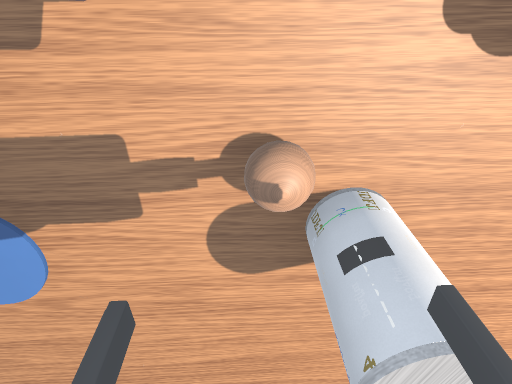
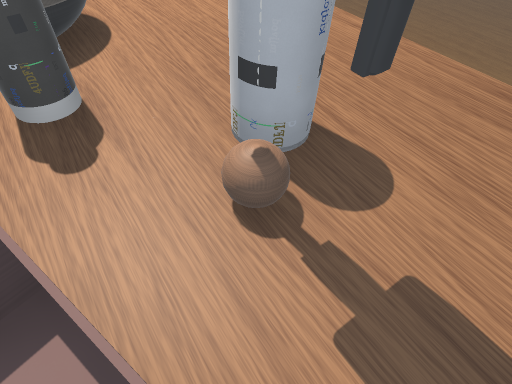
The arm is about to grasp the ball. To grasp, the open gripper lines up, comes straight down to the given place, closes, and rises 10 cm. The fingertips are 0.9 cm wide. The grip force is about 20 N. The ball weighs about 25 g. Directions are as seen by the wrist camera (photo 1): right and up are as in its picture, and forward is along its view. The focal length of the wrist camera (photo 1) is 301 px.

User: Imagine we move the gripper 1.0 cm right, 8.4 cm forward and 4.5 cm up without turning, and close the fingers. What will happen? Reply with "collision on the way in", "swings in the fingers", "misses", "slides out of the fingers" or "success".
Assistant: success

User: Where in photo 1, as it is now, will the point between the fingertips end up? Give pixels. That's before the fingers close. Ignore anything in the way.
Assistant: (286, 178)

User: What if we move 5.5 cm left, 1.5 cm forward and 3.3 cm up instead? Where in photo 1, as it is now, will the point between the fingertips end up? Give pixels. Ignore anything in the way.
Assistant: (131, 201)

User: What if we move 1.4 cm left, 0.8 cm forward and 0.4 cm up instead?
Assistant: (240, 286)

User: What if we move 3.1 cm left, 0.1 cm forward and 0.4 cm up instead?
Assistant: (187, 290)
